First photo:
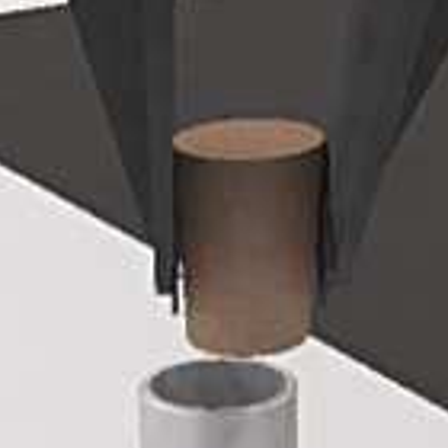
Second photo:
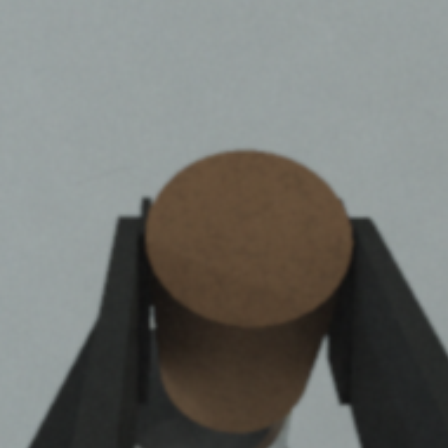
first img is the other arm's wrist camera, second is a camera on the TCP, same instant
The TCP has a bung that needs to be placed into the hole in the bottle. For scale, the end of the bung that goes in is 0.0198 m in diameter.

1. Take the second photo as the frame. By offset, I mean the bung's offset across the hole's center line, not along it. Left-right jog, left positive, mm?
4.4 mm
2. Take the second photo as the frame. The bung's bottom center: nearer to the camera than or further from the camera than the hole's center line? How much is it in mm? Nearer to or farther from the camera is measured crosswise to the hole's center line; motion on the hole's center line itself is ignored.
Further, 0.4 mm
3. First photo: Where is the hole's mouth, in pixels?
(217, 383)
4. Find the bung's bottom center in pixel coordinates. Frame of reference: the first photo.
(247, 335)
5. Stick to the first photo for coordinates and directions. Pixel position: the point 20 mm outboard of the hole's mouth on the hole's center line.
(216, 253)
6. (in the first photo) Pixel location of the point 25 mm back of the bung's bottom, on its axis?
(248, 168)
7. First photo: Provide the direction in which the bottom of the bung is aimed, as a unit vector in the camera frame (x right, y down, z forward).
[0.07, 0.87, 0.49]
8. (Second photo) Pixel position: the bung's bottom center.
(235, 362)
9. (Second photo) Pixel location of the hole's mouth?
(197, 390)
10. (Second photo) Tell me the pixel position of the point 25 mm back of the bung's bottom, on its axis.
(246, 255)
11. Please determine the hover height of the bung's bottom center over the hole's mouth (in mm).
7.2 mm
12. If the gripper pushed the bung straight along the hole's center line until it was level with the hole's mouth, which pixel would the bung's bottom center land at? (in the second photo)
(233, 389)
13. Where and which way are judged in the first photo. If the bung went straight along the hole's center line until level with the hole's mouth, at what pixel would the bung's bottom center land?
(247, 381)
